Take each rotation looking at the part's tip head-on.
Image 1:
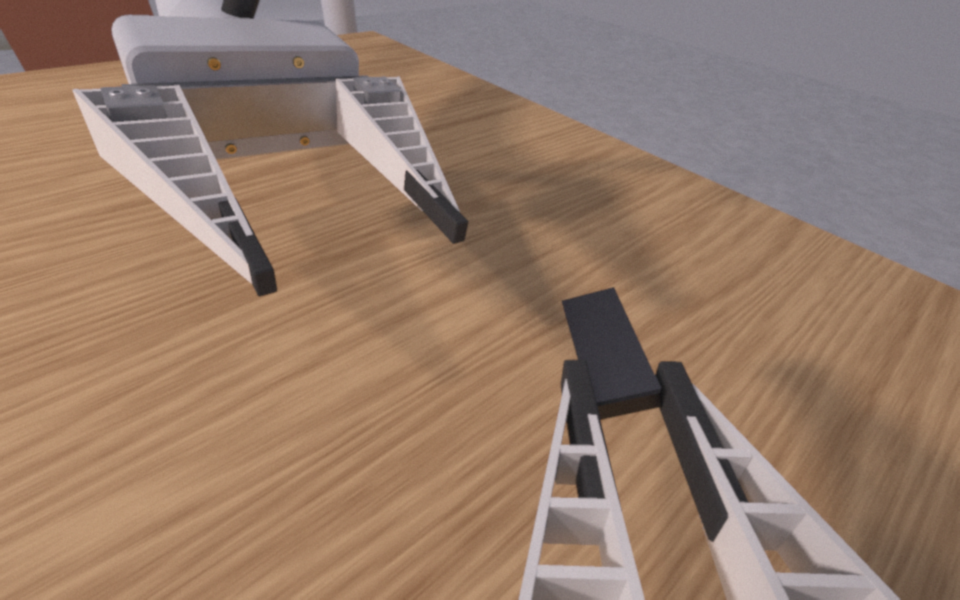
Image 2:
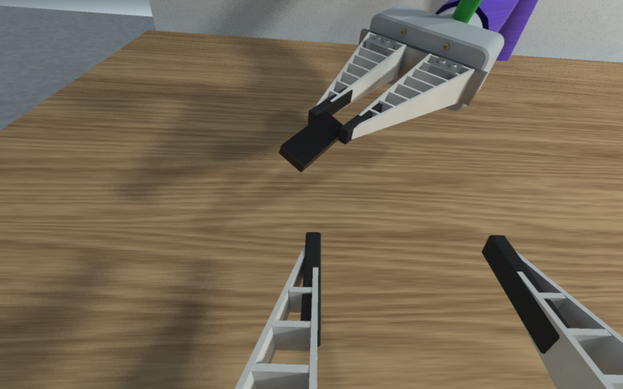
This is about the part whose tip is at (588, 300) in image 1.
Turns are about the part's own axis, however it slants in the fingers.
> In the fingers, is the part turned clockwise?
Yes
